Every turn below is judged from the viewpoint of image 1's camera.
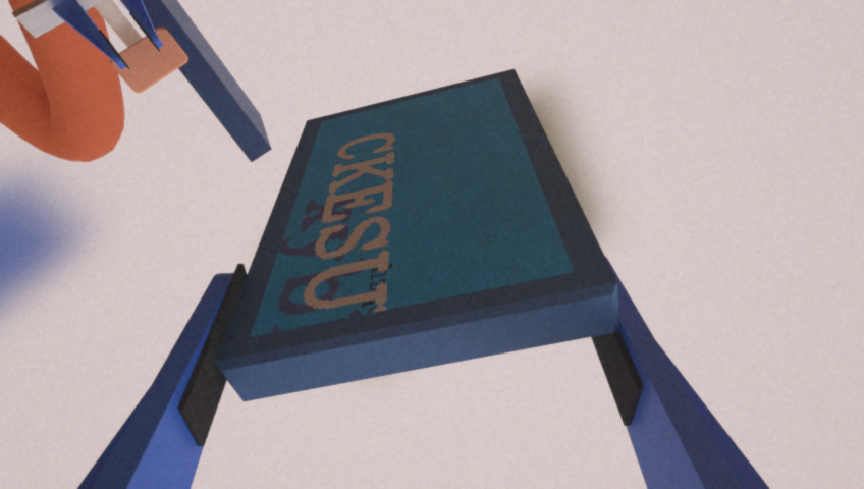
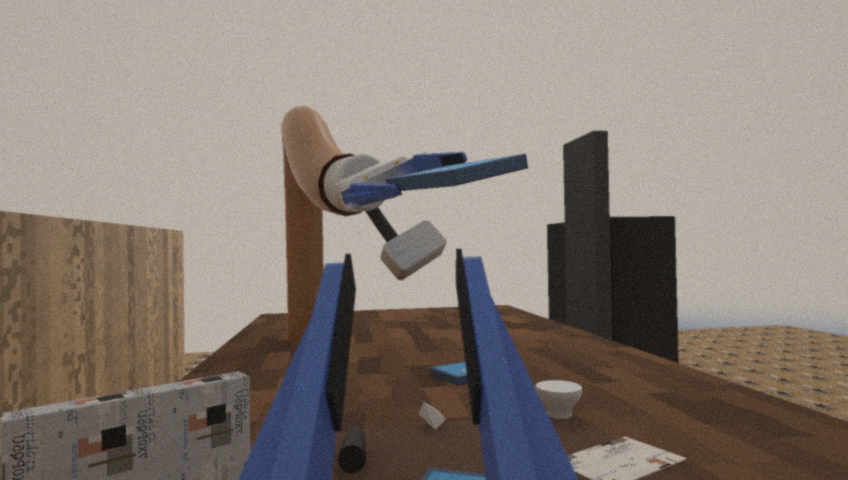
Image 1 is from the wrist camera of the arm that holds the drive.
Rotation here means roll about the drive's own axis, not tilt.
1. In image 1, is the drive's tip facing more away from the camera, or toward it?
away
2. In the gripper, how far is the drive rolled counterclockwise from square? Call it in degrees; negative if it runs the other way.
12
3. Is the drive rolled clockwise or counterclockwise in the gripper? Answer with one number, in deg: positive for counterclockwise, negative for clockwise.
12
